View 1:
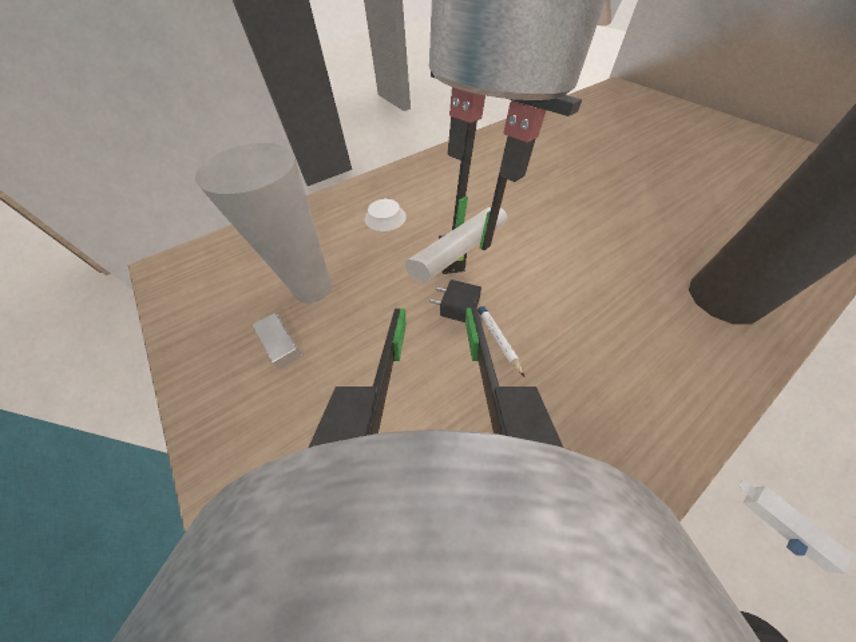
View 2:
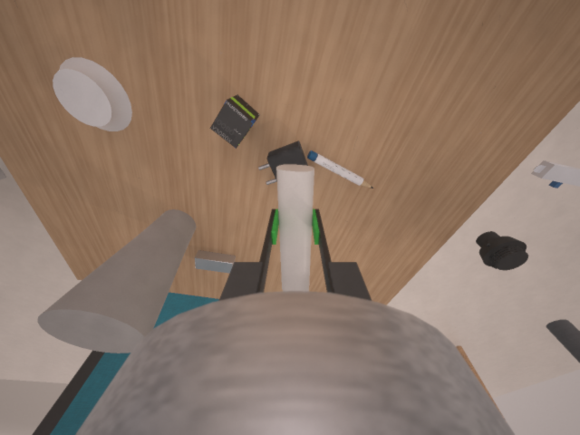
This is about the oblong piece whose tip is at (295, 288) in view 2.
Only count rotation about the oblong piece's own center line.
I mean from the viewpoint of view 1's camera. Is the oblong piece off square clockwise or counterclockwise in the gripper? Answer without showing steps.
Counterclockwise
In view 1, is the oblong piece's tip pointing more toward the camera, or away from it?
Toward
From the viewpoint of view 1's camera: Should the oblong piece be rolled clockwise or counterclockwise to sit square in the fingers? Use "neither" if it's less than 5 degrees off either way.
Clockwise
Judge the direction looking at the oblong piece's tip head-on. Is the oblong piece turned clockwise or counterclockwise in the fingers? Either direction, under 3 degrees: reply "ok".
Counterclockwise
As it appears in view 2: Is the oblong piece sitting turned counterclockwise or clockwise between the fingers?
Clockwise
